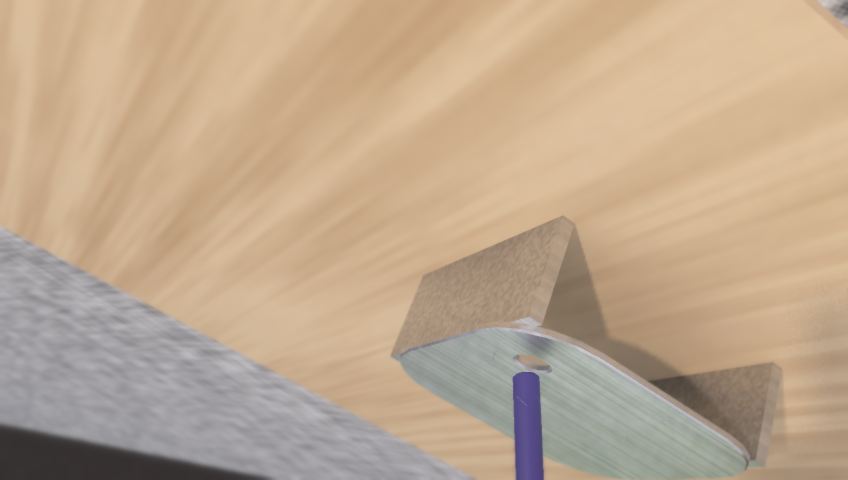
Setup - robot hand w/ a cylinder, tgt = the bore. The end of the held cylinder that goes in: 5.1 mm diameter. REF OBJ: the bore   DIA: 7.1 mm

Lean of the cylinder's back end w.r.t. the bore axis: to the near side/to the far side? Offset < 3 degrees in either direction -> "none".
none
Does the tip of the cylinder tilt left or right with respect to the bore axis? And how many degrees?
left, 19 degrees
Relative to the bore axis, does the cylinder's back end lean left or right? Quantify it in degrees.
right, 19 degrees
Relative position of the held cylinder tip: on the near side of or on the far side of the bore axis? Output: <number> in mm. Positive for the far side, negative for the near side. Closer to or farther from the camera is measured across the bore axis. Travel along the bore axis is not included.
-1.7
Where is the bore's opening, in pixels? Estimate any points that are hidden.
(532, 364)
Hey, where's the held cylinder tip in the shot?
(525, 375)
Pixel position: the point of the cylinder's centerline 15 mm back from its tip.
(528, 453)
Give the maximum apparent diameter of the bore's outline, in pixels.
36 px
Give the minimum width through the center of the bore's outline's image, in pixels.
13 px
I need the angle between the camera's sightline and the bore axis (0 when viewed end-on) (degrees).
69 degrees
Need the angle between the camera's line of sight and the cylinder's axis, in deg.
69 degrees
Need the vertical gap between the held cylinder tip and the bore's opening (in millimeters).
3.4 mm
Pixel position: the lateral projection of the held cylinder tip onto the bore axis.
(527, 379)
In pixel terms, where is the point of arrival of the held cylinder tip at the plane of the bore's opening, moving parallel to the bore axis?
(531, 360)
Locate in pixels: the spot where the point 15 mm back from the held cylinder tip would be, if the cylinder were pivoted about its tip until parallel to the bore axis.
(502, 449)
